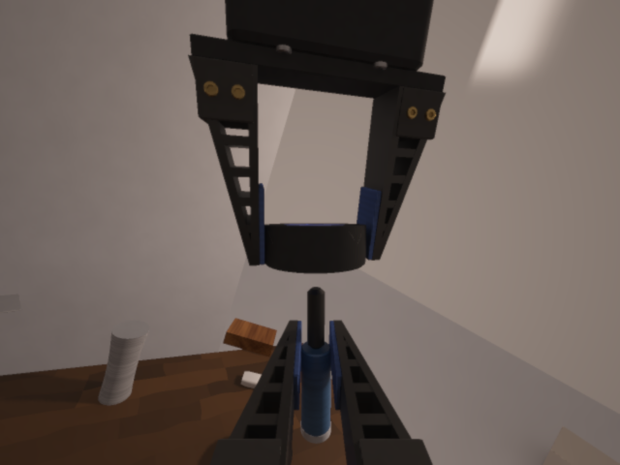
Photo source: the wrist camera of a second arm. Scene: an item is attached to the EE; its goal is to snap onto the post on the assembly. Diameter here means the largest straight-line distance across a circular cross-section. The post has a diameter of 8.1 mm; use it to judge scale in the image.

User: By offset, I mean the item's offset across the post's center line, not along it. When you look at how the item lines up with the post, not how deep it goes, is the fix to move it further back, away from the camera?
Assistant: No
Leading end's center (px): (314, 261)
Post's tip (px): (316, 288)
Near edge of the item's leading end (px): (314, 274)
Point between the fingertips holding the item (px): (314, 255)
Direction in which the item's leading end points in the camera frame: [0.00, 1.00, 0.07]
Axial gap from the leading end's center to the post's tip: 11.4 mm
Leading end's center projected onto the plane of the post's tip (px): (314, 285)
